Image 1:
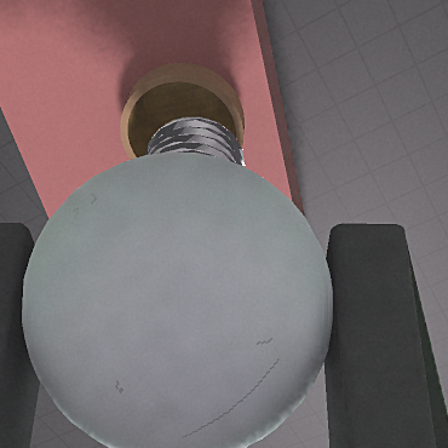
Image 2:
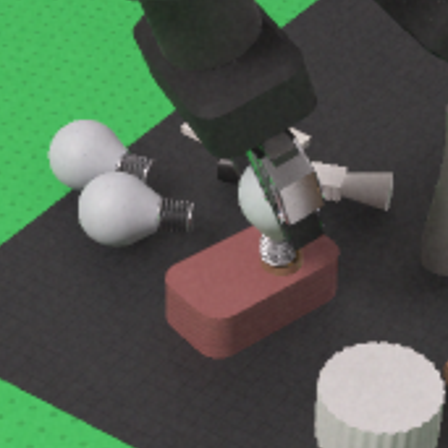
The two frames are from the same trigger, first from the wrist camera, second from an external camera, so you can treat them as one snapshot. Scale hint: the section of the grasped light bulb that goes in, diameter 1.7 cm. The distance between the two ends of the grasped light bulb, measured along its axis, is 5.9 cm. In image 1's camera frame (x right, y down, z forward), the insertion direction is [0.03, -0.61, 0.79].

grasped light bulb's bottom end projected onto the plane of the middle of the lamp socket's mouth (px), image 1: (196, 153)
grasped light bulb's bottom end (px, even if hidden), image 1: (195, 160)
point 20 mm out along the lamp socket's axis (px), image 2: (282, 222)
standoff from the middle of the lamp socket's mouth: 3 mm
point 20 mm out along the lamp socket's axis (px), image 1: (169, 193)
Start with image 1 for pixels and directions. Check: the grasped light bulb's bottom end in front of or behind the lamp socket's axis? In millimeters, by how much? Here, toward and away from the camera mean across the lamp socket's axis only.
behind, 3 mm
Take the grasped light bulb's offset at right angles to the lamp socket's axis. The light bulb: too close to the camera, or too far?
Too far
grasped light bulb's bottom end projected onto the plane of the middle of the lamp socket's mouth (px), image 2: (277, 259)
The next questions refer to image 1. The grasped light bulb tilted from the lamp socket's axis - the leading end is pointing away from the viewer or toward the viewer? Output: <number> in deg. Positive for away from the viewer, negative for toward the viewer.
-1
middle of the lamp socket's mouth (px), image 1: (181, 134)
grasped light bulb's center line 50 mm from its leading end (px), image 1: (174, 365)
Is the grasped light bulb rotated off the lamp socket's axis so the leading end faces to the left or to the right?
left
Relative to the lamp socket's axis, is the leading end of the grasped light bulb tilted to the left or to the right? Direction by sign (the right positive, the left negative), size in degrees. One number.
-2
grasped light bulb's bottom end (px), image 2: (277, 254)
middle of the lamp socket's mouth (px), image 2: (281, 254)
